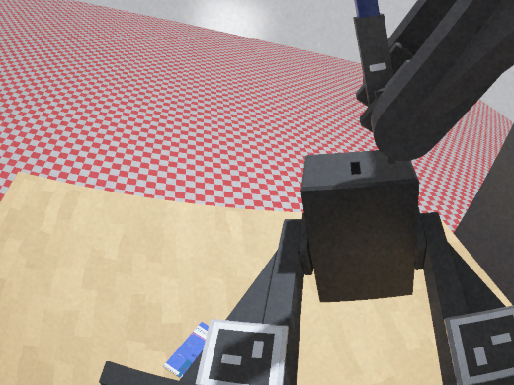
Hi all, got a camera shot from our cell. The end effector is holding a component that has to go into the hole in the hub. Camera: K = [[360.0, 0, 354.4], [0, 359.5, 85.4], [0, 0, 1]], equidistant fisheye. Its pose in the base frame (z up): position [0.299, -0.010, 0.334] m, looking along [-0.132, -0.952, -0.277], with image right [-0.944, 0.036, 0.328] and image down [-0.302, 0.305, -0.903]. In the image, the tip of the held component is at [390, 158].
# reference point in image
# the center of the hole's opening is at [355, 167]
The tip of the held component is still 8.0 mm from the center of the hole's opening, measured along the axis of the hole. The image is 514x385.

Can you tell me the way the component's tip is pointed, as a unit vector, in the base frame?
[-0.48, 0.08, -0.87]
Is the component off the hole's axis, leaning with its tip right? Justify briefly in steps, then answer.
Tip at [390, 158]
30 mm back along its center line: [366, 7]
If it were straight, that would be at [387, 6]
The difference has a component of 20.5 px left
At about 5.63 px/mm, that's 20.5 / 5.63 = 3.6 mm
Its rear end leans asin(3.6 / 30) = 7° that way, so its tip points right
Final answer: Yes
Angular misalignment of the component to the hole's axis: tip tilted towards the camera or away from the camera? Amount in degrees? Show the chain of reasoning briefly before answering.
Tip at [390, 158]
30 mm back along its center line: [366, 7]
If it were straight, that would be at [387, 6]
The difference has a component of 1.2 px away from the camera
At about 0.56 px/mm, that's 1.2 / 0.56 = 2.1 mm
Its rear end leans asin(2.1 / 30) = 4° that way, so its tip points towards the camera
Final answer: Towards, 4°
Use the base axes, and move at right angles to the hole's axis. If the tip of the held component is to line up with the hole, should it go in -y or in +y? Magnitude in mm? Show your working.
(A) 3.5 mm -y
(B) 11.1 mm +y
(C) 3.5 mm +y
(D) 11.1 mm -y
Move right ≈ -7.7 mm, along [-0.92, 0.06, 0.38]
Move away from the camera ≈ 10.6 mm, along [-0.05, -1.00, 0.02]
y: -7.7 × 0.06 + 10.6 × -1.0 = -11.1 mm
Final answer: D
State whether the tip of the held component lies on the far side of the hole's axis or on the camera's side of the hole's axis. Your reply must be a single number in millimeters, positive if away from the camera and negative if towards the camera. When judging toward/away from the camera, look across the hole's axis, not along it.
-10.6
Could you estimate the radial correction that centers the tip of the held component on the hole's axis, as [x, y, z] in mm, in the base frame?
[6.6, -11.0, -2.7]
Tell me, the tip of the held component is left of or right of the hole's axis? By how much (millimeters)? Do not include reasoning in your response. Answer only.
Right, 7.7 mm
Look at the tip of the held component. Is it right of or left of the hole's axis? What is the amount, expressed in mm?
Right, 7.7 mm
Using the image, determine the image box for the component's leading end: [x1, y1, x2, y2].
[385, 153, 396, 164]
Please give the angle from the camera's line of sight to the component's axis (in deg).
64°
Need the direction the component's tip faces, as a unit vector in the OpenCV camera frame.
[0.17, 0.96, 0.23]
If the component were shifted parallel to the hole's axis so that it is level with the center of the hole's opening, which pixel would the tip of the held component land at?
[391, 191]
